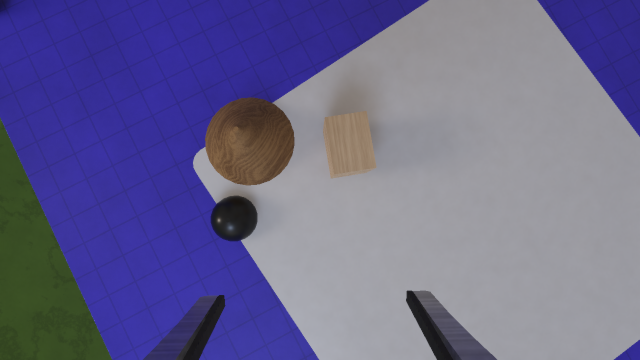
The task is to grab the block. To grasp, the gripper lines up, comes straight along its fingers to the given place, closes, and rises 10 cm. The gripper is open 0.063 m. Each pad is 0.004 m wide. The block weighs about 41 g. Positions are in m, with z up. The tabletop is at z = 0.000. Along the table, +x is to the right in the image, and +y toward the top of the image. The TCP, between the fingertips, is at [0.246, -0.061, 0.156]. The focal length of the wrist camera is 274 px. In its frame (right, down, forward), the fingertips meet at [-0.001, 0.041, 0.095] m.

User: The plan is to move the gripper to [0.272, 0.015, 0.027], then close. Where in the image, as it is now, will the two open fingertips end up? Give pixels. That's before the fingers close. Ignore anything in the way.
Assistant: [309, 149] and [384, 148]

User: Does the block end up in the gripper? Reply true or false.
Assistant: true

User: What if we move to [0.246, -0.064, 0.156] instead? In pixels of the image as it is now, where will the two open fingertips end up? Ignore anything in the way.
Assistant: [225, 310] and [406, 306]

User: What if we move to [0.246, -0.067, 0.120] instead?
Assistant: [249, 285] and [381, 282]
